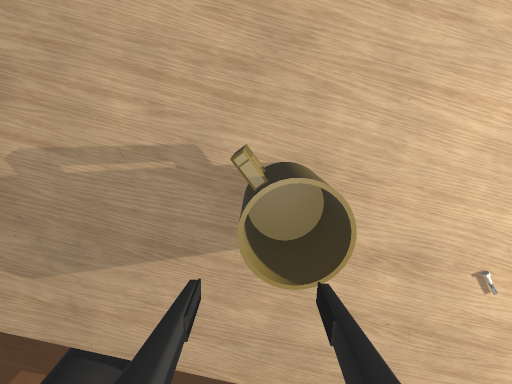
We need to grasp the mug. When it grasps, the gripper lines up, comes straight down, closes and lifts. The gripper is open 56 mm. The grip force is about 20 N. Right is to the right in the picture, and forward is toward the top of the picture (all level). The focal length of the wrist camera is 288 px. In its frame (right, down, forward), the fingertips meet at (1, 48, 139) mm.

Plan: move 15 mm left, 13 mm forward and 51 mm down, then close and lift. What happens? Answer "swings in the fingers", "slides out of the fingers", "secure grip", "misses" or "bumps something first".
misses
